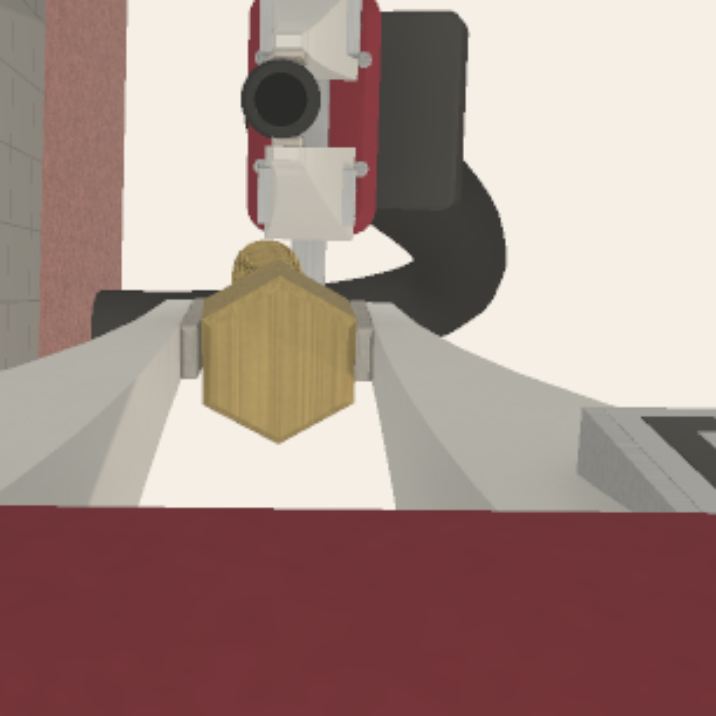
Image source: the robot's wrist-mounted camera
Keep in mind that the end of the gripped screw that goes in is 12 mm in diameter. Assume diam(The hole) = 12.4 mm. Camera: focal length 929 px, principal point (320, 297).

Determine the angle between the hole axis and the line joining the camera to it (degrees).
1
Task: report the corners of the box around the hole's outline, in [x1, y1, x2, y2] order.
[252, 68, 312, 129]
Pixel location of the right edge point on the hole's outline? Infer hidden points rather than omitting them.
(312, 99)
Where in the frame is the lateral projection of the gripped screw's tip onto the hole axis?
(286, 100)
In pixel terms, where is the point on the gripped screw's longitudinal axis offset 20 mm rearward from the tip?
(270, 302)
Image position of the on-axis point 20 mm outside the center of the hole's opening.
(284, 99)
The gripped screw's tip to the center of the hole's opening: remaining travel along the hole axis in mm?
Can't tell exactly from nearly end-on: probably 32 to 53 mm. A side view would help.
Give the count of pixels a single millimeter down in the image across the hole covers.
5.0
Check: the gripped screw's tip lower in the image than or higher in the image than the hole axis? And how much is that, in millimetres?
29 mm lower
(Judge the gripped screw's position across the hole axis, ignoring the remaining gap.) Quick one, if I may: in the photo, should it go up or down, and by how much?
Up, 29 mm
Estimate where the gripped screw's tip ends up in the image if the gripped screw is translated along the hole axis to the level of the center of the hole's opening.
(266, 238)
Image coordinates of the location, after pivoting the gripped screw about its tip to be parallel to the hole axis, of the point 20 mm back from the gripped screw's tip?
(265, 296)
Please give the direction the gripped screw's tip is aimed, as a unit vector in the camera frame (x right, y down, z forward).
[-0.09, -0.25, 0.96]
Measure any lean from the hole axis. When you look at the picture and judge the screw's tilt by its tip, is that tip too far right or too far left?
The tip is too far left.
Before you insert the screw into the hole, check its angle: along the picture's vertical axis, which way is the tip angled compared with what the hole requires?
Up
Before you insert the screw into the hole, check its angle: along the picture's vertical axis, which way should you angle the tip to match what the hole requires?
Down
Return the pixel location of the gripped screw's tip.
(266, 272)
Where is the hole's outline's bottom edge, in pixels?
(282, 130)
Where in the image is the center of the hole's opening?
(282, 99)
